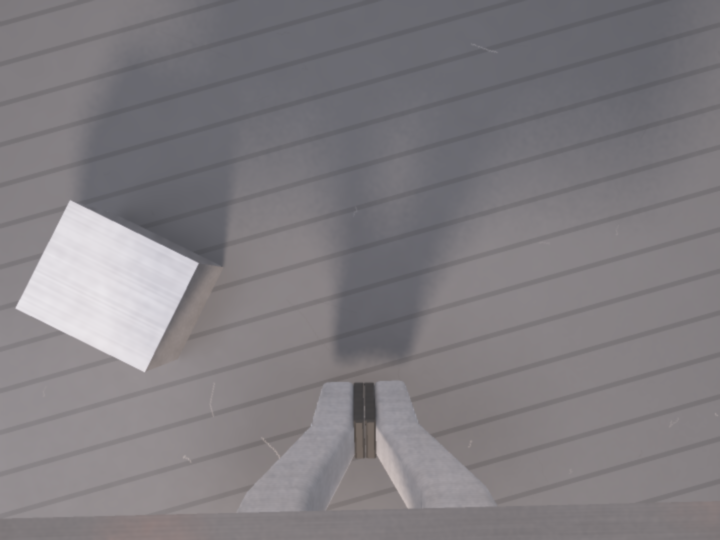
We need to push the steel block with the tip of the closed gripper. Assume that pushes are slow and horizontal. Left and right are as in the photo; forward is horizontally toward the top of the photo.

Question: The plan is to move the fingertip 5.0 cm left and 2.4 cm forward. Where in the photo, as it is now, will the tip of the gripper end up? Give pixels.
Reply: (167, 303)

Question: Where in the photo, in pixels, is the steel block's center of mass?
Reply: (128, 286)

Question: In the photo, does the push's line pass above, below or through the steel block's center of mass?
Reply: Through it

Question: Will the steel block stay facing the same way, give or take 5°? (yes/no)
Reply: yes
